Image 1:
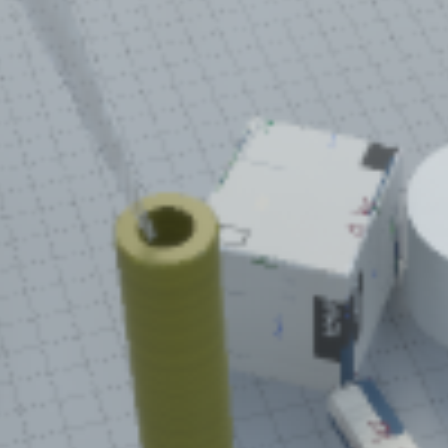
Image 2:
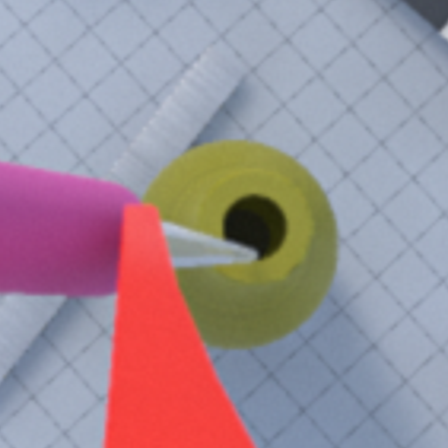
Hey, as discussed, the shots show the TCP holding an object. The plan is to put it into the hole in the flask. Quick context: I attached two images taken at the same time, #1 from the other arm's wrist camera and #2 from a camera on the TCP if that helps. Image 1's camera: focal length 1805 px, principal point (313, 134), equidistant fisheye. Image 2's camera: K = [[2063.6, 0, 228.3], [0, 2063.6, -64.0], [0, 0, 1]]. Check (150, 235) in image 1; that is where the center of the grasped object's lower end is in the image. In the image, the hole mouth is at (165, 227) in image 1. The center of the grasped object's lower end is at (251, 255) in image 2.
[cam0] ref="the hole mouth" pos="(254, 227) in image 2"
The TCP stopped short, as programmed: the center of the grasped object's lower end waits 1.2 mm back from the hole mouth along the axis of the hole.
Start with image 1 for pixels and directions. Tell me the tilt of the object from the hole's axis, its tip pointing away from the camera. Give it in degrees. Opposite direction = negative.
-11
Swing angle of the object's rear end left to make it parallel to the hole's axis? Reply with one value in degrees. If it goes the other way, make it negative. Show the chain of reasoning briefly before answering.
Tip at (150, 235)
30 mm back along its center line: (59, 34)
If it were straight, that would be at (131, 46)
The difference has a component of 71.8 px left
At about 8.78 px/mm, that's 71.8 / 8.78 = 8.2 mm
Its rear end leans asin(8.2 / 30) = 16° that way, so its tip points right
So: -16
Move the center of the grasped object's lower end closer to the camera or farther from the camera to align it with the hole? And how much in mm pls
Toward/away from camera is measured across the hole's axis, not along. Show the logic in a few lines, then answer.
Tip at (150, 235), hole at (165, 227)
Gap along the axis ≈ 1.2 mm
Pushed straight in, it lands at (151, 242)
Its miss has a component of 14.1 px closer to the camera
Scale that way ≈ 5.67 px/mm
Offset = 14.1 / 5.67 = 2.5 mm
So: Farther, 2.5 mm
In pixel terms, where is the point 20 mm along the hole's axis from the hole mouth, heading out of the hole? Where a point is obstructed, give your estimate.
(154, 106)
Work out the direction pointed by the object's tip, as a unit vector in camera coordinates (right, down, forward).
[0.30, 0.80, 0.52]
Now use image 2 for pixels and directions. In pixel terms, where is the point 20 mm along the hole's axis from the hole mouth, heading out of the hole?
(261, 221)
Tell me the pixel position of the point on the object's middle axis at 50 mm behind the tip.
(84, 237)
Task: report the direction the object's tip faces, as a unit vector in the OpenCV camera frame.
[0.31, 0.18, 0.93]
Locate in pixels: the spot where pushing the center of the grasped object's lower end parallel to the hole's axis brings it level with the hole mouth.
(251, 255)
